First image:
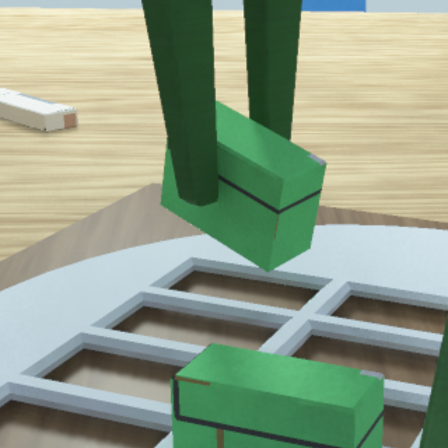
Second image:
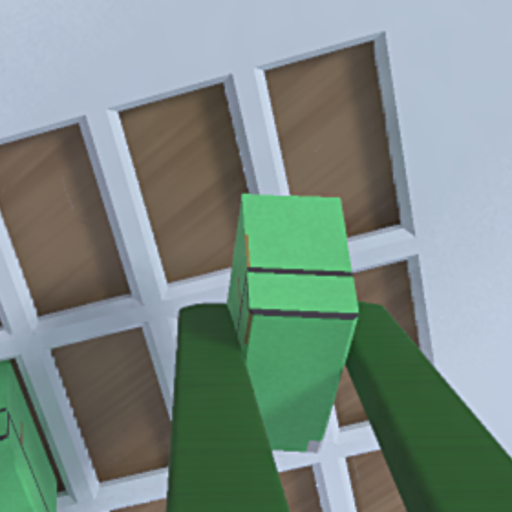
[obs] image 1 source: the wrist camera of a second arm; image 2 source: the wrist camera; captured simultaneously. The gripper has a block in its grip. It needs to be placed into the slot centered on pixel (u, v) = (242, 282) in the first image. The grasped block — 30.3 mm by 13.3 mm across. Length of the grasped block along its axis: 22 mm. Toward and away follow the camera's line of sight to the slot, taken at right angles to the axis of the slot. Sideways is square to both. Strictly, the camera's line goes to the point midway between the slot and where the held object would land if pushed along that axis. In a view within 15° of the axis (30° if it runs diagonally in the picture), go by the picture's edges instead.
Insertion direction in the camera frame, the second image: [-0.01, -0.49, 0.87]
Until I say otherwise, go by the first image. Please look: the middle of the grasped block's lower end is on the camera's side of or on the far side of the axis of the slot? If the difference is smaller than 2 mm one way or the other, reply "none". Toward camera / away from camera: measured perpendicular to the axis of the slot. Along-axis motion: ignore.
Camera's side
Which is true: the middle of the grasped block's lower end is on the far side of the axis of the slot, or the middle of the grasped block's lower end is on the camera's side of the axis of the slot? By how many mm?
Camera's side, 16 mm
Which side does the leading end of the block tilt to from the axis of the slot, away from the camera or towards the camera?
Away
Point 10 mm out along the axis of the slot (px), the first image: x=241, y=241
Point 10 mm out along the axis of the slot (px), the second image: x=354, y=183
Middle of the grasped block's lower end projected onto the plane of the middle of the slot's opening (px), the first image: x=236, y=310
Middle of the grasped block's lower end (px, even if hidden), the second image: x=276, y=268
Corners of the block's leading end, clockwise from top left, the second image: x=245, y=194, x=334, y=197, x=303, y=334, x=225, y=330
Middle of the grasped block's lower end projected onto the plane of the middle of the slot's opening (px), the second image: x=254, y=210
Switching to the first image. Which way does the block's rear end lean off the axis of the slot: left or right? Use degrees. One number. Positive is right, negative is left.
8
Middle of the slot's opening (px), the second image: x=338, y=156
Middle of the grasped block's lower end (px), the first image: x=234, y=228
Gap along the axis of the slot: 19 mm
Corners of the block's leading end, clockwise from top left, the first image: x=163, y=207, x=204, y=188, x=306, y=250, x=267, y=272
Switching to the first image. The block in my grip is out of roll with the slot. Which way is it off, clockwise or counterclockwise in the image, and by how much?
Clockwise, by 16°.
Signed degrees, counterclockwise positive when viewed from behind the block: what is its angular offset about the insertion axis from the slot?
-16
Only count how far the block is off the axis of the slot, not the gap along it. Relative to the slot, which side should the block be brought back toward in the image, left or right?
Right
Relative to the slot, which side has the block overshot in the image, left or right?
Left
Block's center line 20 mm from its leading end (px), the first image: x=246, y=146
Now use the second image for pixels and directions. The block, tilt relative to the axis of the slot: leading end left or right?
Right
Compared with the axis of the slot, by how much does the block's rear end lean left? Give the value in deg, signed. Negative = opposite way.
12
